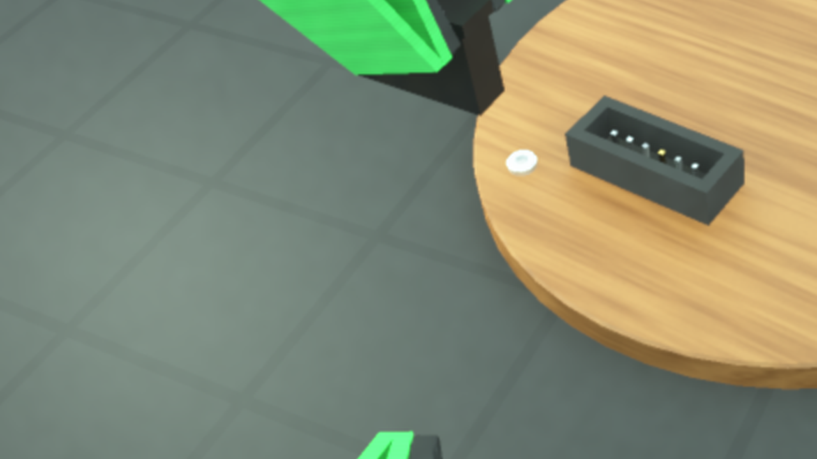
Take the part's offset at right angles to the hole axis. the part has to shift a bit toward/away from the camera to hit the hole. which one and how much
away, 7 mm
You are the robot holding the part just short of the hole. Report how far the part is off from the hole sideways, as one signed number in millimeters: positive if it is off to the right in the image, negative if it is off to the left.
-30 mm
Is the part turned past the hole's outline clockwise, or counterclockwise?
counterclockwise
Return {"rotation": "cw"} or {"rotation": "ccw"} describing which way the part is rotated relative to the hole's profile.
{"rotation": "ccw"}
